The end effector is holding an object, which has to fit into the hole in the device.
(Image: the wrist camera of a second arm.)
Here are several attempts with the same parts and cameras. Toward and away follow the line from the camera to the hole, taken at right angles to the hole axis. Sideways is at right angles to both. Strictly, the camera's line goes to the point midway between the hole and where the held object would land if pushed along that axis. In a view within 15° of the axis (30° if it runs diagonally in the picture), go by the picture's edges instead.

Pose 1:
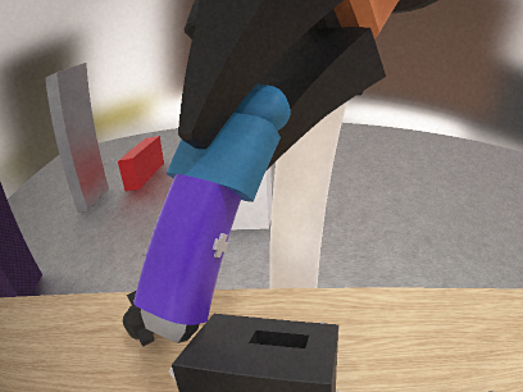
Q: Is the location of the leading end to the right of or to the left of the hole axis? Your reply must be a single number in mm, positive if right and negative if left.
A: -28.2
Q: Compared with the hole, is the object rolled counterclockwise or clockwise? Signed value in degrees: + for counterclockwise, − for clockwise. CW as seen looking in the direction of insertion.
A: -5.7
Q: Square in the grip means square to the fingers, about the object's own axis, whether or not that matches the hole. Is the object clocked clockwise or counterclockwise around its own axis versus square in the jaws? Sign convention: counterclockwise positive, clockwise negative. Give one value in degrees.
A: 15.0
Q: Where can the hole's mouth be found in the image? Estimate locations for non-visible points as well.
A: (279, 339)
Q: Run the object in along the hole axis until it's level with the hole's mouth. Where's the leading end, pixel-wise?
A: (169, 347)

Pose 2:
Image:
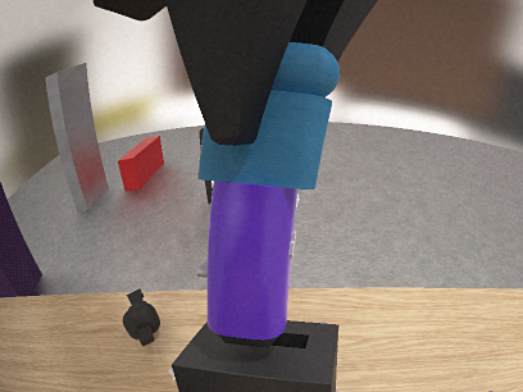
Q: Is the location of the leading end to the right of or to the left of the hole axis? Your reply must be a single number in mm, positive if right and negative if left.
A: -7.6
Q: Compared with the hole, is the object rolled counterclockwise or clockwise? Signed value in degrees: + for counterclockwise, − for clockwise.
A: 6.2
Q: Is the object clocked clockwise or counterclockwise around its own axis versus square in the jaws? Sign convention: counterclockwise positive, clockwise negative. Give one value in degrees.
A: 15.3
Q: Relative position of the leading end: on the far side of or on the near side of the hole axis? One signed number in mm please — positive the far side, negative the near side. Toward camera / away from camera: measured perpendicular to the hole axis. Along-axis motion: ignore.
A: -3.8
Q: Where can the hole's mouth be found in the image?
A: (279, 339)
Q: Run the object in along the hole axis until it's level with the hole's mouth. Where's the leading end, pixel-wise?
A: (249, 349)
